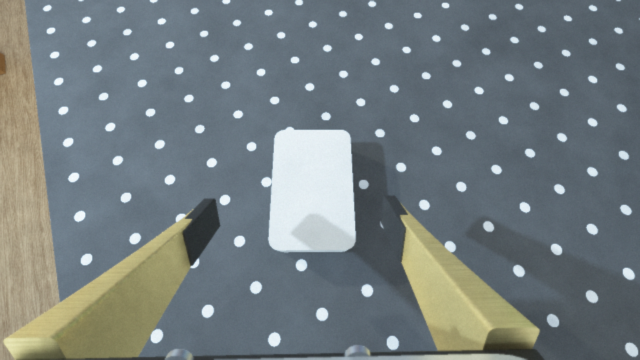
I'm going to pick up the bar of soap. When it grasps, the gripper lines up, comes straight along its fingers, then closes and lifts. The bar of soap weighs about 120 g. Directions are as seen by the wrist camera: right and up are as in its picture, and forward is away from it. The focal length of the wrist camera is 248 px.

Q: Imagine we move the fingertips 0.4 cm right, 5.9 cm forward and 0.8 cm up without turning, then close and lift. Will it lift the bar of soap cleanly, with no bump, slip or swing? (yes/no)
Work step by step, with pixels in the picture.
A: Open fingertips: (254, 192) and (368, 190)
Their height above the table: 1.4 cm
Way in: clear.
The fingers overlap it by 2.3 cm from their tips.
Width at the pads: 5.9 cm
Once gripped, the pads press on it head-on.
Weight: about 120 g
Center of mass: (312, 190)
The pads can hold that.
Answer: yes
